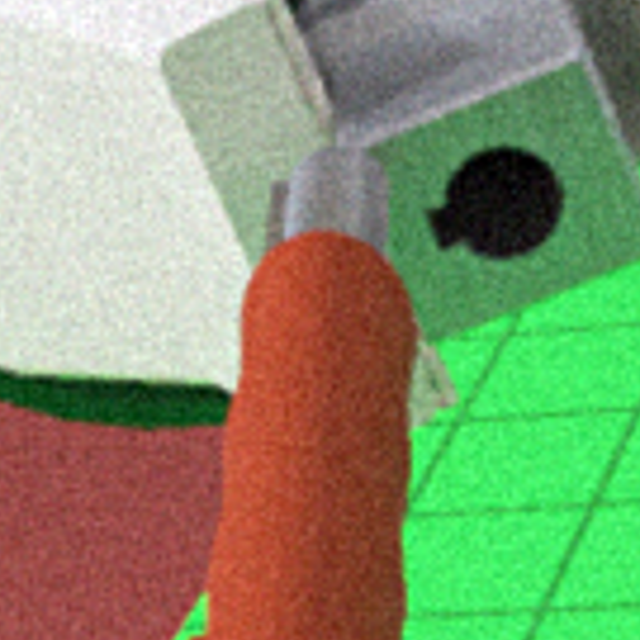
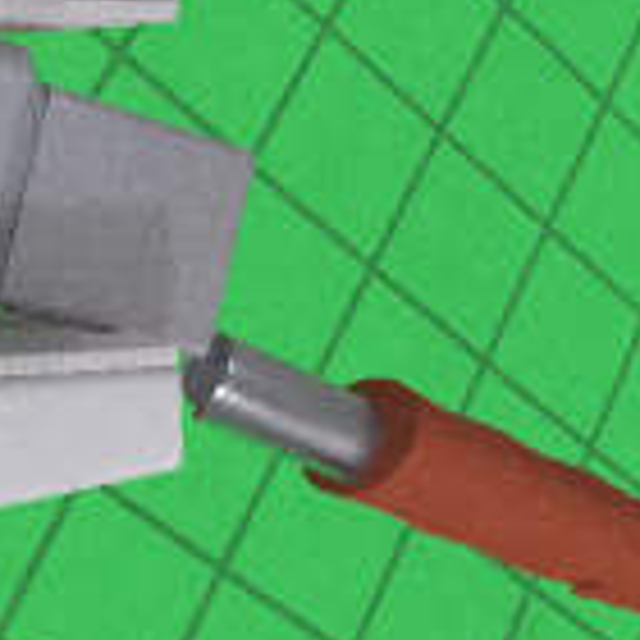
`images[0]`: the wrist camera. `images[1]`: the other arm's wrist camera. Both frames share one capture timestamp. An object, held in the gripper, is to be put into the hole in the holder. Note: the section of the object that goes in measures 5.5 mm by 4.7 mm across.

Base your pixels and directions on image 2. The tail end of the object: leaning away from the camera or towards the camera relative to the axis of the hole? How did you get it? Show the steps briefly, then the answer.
Tip at (205, 367)
30 mm back along its center line: (530, 510)
If it were straight, that would be at (586, 459)
The difference has a component of 35.7 px away from the camera
At about 9.28 px/mm, that's 35.7 / 9.28 = 3.8 mm
Its tail end leans asin(3.8 / 30) = 7° that way, so its tip points towards the camera
Final answer: Away
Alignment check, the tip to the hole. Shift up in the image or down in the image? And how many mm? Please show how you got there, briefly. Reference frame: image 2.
Tip at (205, 367), hole at (193, 251)
Gap along the axis ≈ 0.5 mm
Pushed straight in, it lands at (197, 365)
Its miss has a component of 108.9 px down in the image
Scale that way ≈ 16.73 px/mm
Offset = 108.9 / 16.73 = 6.5 mm
Final answer: Up, 6.5 mm
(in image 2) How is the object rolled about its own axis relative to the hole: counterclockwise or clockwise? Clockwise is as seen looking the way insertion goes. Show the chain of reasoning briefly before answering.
Across its tip, its midline runs from (199, 410) to (211, 324)
Matched to the hole, that would run from (189, 410) to (221, 323)
So it's rolled about 19° clockwise
Final answer: Clockwise
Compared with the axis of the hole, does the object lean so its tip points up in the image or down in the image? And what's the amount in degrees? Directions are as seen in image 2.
Up, 9 degrees
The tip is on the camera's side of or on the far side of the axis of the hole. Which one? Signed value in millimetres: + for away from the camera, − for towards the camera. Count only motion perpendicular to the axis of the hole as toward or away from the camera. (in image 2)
-4.3
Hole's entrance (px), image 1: (502, 203)
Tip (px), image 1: (339, 188)
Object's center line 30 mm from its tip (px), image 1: (310, 558)
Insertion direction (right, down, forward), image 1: [0.00, -0.38, 0.93]
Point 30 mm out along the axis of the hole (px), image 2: (566, 356)
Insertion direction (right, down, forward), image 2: [-0.72, -0.27, -0.64]
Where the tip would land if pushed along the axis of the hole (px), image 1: (339, 184)
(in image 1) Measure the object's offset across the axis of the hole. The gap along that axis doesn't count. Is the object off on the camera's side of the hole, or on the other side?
the camera's side
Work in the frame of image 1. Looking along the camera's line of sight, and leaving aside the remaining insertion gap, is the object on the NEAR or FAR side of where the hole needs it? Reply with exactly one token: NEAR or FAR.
NEAR
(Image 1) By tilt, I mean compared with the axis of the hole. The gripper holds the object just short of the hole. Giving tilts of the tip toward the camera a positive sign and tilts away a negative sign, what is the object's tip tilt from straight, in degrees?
+9°
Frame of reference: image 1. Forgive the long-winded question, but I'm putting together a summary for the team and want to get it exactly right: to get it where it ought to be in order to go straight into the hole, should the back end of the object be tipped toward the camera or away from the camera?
Toward
